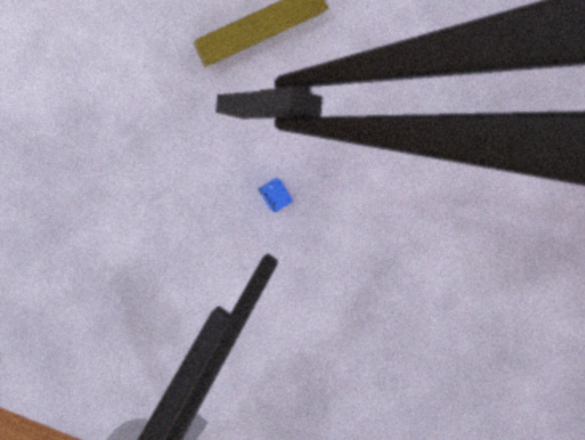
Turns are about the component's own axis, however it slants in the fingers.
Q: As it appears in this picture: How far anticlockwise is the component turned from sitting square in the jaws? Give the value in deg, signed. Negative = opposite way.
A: -9
